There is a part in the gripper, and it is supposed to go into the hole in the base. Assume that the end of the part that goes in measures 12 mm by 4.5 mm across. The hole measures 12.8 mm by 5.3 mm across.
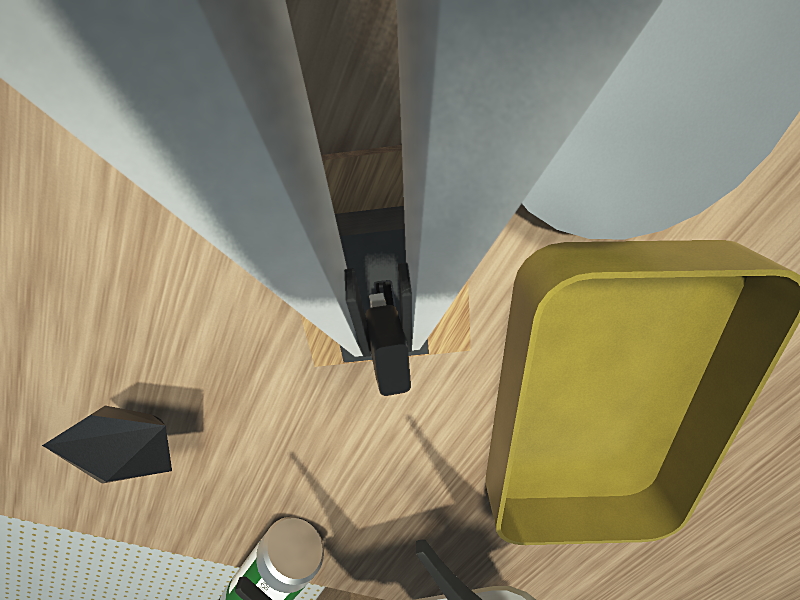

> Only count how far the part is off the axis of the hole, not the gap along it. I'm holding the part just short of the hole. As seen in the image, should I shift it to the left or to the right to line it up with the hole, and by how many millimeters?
To the right, 2.3 mm
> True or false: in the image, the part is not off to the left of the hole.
False
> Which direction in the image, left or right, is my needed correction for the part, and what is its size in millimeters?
Right, 2.3 mm
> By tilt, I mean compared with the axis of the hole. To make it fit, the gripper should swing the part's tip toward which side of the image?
Right
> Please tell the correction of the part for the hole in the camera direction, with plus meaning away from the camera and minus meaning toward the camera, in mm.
+1.4 mm
